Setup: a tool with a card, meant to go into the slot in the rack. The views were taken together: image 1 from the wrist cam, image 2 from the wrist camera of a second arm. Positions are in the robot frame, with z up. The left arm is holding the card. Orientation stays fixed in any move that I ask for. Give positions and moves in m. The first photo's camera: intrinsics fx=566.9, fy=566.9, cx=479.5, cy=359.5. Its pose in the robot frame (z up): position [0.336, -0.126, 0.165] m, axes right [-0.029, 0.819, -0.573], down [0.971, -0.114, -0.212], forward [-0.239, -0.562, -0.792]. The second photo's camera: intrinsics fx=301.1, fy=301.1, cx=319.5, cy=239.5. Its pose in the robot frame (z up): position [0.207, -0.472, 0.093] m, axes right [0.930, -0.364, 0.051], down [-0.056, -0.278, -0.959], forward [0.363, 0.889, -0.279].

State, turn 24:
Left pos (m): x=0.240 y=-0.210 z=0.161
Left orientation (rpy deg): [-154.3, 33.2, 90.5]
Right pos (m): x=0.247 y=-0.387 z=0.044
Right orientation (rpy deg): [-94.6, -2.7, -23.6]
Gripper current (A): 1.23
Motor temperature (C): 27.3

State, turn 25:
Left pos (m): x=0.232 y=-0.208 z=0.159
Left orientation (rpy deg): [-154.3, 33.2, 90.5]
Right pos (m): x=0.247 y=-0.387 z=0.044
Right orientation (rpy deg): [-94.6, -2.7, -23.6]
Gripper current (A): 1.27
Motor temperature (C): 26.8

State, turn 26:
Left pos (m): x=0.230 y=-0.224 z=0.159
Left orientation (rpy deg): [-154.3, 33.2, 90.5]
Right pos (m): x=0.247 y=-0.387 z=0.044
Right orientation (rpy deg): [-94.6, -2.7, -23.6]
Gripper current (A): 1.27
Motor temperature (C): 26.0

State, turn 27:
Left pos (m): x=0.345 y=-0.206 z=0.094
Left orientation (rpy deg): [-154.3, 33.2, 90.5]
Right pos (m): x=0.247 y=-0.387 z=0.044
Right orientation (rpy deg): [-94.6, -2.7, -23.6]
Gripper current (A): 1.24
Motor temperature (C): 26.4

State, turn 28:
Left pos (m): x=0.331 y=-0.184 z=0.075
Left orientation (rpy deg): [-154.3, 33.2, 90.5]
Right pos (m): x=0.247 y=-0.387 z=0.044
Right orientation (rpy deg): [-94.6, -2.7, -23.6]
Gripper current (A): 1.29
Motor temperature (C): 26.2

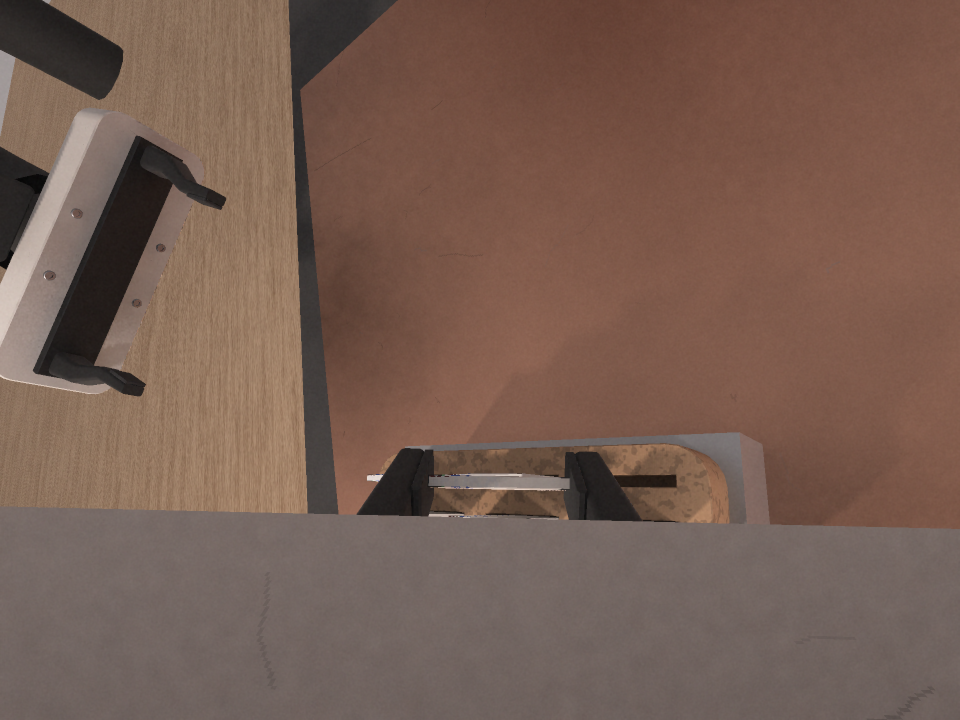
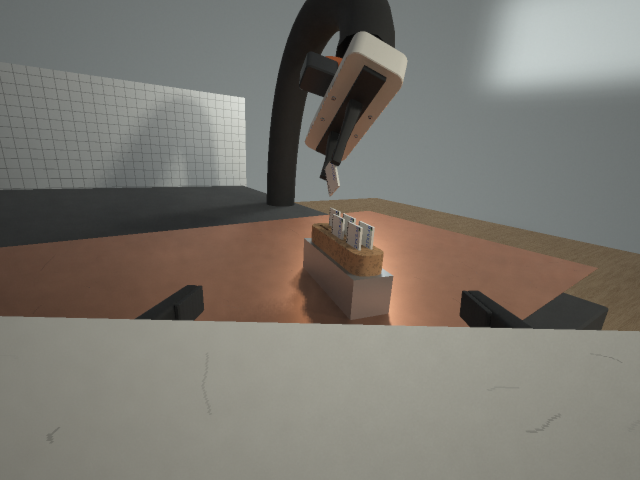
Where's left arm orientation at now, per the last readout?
[-154.3, 33.2, 90.5]
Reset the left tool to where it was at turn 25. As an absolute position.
x=0.232 y=-0.208 z=0.159
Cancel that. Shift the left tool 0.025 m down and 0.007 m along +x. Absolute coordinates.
x=0.338 y=-0.184 z=0.050
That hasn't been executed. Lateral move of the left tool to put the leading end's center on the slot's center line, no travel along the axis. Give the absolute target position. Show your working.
Now at x=0.331 y=-0.184 z=0.075
Move by x=-0.003 y=0.015 z=0.000
x: 0.331 - 0.003 = 0.328
y: -0.184 + 0.015 = -0.169
z: 0.075 + 0.000 = 0.075
So: x=0.328 y=-0.169 z=0.075
